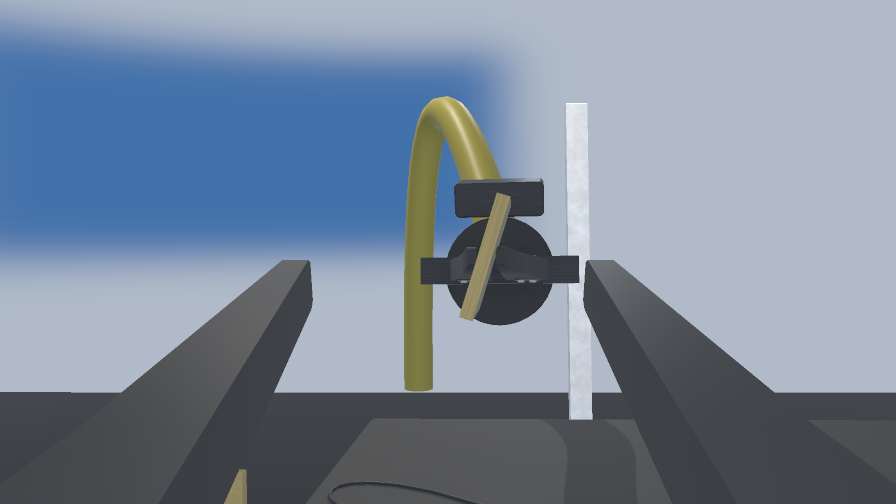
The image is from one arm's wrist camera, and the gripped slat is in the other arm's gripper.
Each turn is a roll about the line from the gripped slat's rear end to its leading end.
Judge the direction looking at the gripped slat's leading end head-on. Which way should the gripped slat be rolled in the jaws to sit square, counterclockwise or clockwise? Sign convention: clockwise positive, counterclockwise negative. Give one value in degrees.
-18
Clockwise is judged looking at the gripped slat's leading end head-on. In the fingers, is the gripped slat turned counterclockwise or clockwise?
clockwise
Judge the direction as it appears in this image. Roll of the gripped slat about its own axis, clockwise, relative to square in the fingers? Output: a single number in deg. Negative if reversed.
18
